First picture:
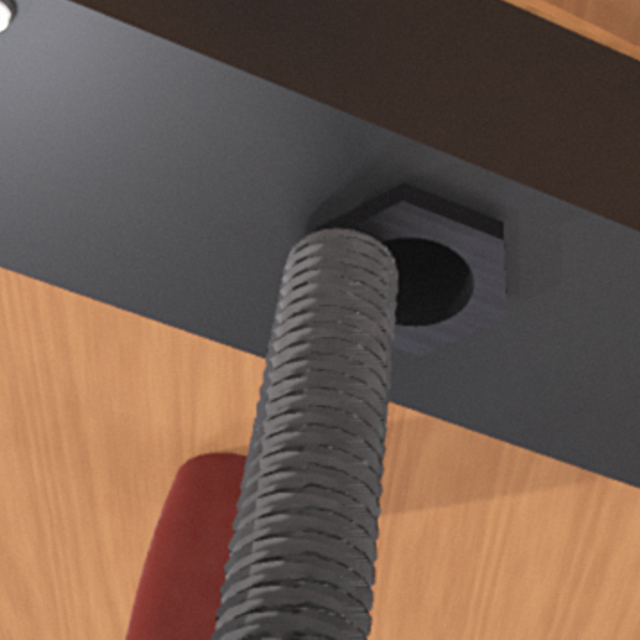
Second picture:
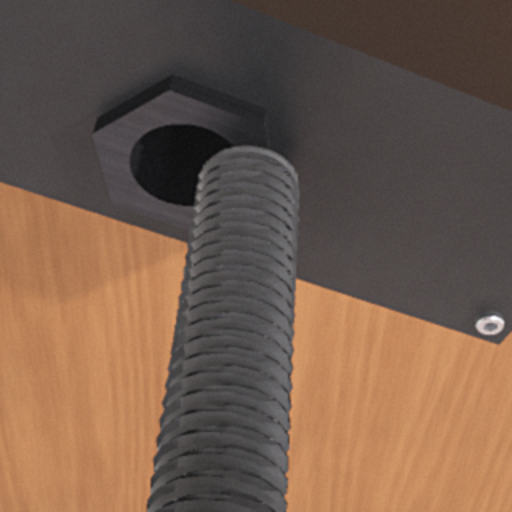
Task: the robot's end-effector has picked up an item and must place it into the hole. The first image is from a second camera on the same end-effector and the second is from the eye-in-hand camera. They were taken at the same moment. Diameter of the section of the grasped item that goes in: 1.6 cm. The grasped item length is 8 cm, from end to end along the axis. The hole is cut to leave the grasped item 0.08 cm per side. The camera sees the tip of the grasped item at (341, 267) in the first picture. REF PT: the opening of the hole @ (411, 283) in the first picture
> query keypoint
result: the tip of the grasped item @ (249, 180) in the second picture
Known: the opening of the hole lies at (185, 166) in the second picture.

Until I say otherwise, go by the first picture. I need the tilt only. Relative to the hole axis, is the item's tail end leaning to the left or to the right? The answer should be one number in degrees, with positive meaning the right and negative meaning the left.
0
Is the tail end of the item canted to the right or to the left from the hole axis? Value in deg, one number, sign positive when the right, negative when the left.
0
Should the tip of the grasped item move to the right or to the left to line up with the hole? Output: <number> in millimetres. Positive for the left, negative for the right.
-10
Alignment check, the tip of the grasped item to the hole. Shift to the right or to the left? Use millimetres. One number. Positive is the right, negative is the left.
10
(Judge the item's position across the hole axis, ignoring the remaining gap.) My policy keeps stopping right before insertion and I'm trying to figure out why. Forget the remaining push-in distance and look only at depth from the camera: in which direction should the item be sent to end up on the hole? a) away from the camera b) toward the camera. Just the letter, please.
a
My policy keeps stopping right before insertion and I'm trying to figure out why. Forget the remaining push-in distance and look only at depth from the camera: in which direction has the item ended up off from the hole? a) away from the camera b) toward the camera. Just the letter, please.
b
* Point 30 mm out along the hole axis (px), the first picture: (401, 466)
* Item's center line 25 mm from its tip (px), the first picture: (322, 414)
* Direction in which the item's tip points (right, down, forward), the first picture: [0.05, -0.57, 0.82]
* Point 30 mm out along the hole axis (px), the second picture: (156, 327)
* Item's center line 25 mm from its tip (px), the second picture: (236, 311)
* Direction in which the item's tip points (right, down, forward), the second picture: [0.02, -0.57, 0.82]
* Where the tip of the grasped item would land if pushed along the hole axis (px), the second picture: (249, 180)
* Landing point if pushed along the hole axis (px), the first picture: (342, 267)
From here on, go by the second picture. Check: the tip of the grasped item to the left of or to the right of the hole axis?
Right
